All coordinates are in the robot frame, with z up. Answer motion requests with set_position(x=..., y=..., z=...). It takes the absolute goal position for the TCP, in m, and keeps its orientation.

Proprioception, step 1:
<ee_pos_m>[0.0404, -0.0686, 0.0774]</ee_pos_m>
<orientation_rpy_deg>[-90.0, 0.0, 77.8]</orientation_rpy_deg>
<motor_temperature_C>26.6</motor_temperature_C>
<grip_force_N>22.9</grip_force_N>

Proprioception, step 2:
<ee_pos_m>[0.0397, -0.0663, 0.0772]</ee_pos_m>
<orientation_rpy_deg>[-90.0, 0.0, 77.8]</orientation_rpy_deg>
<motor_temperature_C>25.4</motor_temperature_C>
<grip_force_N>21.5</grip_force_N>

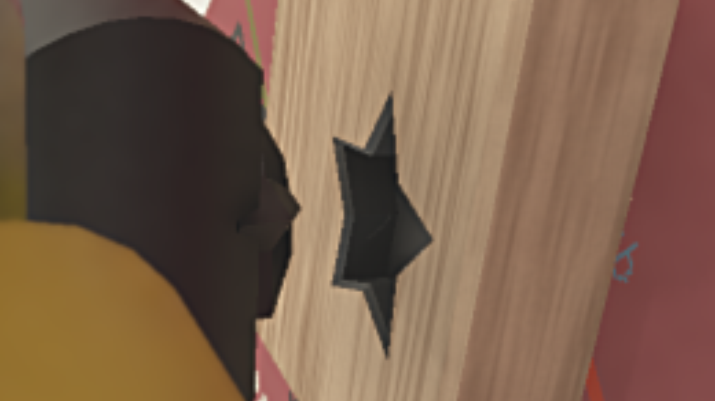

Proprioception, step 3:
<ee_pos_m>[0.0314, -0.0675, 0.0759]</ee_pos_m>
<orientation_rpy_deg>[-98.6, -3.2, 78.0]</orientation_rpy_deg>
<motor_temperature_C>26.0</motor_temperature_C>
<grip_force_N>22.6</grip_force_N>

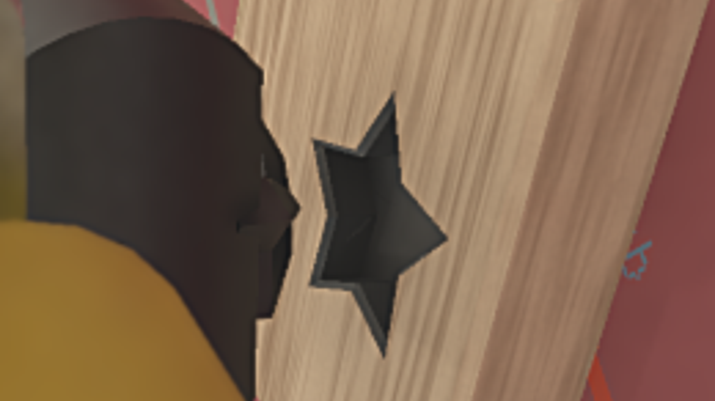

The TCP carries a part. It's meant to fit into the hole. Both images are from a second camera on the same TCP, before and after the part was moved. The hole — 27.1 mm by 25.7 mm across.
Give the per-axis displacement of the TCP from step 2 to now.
[-0.0083, -0.0012, -0.0013]
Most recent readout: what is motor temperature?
26.0 C
